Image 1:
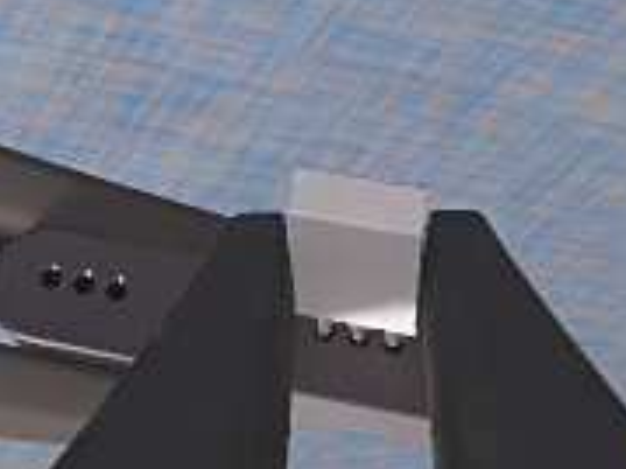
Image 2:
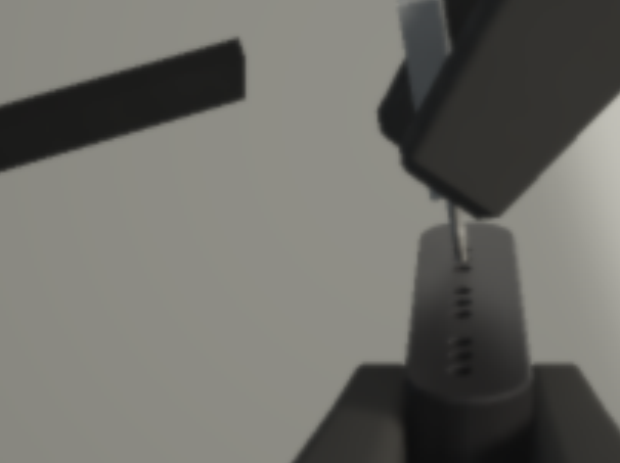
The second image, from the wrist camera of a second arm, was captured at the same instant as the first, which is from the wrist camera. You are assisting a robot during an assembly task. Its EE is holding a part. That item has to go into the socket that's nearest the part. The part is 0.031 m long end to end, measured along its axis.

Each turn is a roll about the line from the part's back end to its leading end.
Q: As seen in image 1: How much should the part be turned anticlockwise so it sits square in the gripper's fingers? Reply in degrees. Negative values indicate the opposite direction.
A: 12
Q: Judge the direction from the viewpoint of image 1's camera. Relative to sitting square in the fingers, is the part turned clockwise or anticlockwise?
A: Clockwise
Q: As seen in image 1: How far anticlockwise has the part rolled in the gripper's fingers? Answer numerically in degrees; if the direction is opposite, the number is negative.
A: -12
